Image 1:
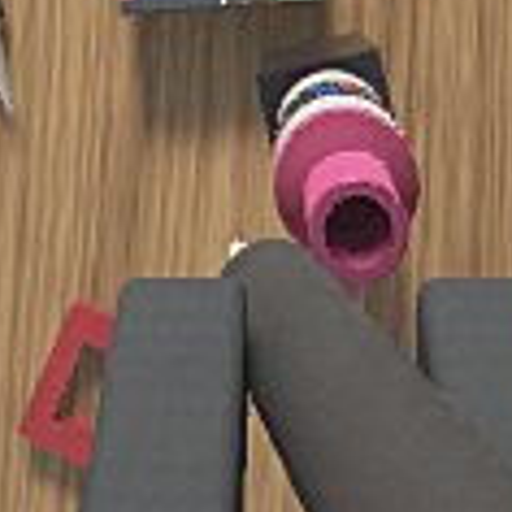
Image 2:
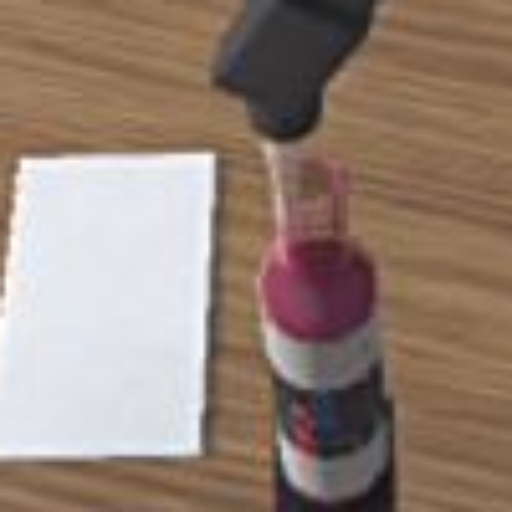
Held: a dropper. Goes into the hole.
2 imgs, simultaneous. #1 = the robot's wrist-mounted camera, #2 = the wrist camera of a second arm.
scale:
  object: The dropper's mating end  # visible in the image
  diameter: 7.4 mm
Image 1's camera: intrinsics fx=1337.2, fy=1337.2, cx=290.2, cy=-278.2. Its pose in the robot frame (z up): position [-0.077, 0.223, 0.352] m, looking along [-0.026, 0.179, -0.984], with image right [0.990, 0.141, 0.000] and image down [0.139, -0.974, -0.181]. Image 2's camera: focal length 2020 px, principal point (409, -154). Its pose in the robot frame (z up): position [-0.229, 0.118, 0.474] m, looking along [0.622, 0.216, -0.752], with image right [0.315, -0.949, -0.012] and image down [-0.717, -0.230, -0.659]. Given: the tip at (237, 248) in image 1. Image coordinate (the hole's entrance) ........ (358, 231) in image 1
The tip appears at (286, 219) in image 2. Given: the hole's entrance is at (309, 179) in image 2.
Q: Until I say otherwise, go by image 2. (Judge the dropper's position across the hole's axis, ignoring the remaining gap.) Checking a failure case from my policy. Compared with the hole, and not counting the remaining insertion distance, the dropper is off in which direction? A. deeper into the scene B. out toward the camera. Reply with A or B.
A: B

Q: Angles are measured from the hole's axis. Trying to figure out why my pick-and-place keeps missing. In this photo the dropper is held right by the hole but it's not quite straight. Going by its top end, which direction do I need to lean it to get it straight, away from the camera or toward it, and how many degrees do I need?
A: Toward the camera, 10°

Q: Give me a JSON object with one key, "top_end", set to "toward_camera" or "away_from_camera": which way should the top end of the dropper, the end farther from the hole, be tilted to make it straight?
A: {"top_end": "toward_camera"}

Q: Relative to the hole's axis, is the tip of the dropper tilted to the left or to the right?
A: left

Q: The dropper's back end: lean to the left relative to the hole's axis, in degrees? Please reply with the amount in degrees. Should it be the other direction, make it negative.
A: -3
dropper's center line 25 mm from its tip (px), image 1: (274, 304)
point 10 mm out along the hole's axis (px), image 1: (363, 249)
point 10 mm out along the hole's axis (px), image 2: (306, 146)
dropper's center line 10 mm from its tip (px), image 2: (285, 176)
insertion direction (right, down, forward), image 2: [0.01, 0.66, 0.75]
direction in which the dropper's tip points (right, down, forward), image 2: [-0.02, 0.78, 0.63]
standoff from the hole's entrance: 10 mm
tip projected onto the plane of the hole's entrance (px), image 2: (290, 252)
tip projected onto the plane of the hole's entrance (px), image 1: (240, 230)
